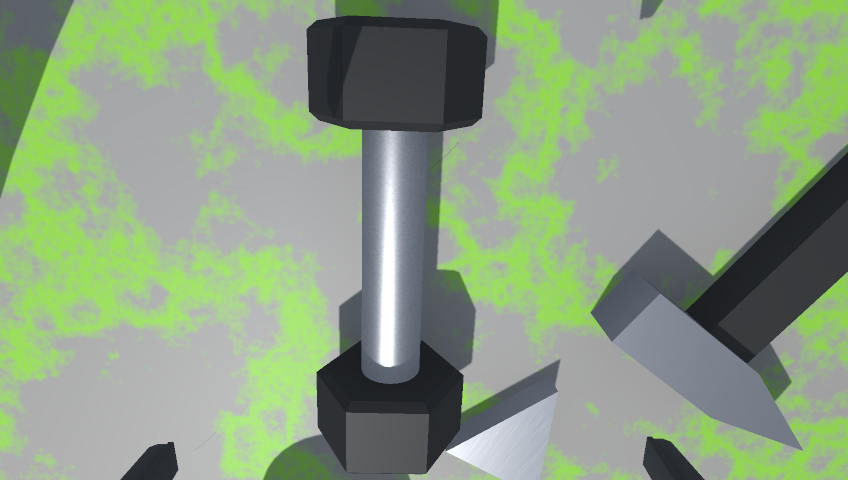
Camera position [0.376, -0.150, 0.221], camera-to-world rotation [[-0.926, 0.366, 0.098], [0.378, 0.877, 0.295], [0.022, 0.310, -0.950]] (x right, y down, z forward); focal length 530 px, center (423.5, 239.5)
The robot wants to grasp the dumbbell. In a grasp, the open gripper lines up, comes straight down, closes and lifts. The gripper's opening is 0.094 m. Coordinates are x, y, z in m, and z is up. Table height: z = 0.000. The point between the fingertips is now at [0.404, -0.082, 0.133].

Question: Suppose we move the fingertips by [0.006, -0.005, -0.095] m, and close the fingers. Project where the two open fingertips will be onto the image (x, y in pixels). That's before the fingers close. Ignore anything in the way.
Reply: [264, 268] and [519, 267]

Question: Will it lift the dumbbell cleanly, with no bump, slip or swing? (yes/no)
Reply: no
